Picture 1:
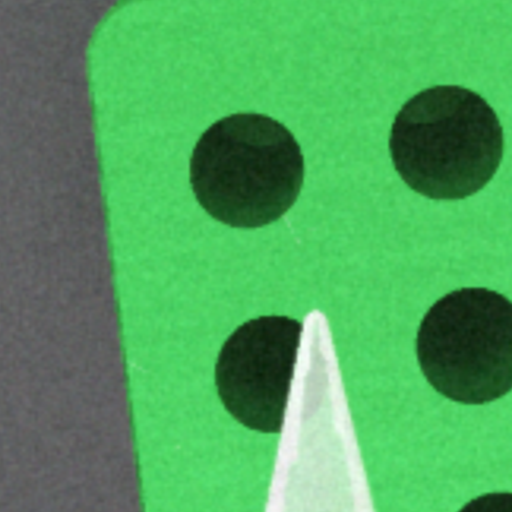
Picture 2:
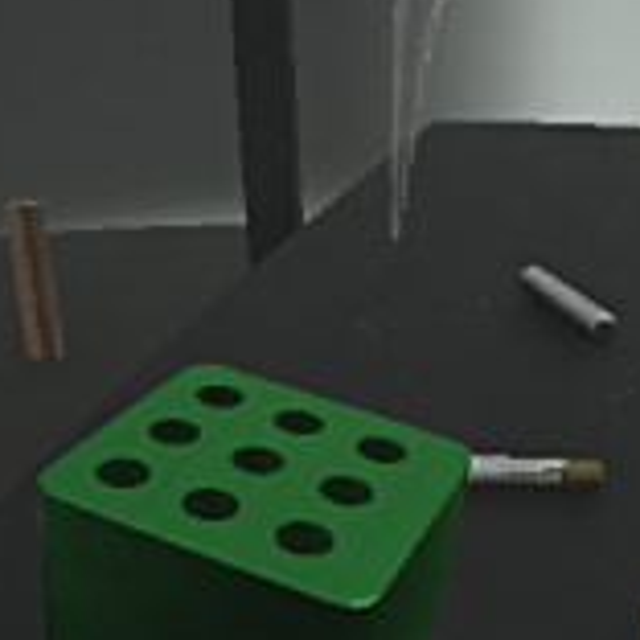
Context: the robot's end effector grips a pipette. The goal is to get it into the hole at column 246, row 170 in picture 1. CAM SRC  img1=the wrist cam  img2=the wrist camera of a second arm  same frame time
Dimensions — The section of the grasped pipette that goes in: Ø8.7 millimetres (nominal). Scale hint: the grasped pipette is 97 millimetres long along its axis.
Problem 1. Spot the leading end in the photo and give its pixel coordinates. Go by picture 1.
[315, 322]

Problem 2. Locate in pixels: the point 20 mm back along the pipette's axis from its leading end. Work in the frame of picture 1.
[317, 418]

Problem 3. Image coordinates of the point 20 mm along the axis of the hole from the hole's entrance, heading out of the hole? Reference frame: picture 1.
[239, 208]

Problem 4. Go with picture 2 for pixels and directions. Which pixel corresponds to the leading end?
[393, 238]

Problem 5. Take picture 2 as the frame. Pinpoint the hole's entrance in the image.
[381, 449]

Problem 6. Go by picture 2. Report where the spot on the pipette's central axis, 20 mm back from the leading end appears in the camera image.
[403, 140]

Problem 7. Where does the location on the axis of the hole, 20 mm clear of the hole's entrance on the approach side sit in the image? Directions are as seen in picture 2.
[396, 369]

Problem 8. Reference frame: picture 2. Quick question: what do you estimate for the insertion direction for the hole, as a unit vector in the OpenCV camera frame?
[-0.19, 0.80, 0.56]

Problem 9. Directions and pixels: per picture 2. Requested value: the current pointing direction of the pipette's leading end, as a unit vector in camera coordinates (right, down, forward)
[-0.10, 0.83, 0.55]

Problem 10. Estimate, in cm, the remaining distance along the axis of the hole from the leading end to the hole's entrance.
5.04 cm

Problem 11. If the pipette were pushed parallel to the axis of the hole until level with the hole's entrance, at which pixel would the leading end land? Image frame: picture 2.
[354, 456]

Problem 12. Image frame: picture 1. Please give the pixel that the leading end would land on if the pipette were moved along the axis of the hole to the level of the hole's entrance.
[316, 199]

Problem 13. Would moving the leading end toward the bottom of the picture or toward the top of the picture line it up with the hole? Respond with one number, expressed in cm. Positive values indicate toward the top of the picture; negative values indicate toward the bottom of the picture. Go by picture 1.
0.30

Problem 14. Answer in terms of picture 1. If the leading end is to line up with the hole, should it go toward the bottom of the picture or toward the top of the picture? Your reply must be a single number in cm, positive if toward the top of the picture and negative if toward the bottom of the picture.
0.30

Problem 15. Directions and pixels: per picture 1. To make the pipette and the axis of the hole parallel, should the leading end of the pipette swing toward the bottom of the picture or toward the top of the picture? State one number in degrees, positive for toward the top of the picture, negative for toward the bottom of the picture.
-5

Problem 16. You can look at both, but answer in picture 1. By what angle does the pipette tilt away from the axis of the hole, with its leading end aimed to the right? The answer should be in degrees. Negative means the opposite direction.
-1

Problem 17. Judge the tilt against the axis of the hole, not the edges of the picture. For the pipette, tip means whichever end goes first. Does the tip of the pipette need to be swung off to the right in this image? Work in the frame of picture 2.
No.

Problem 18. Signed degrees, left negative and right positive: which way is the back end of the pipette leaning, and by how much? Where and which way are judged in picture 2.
-5°
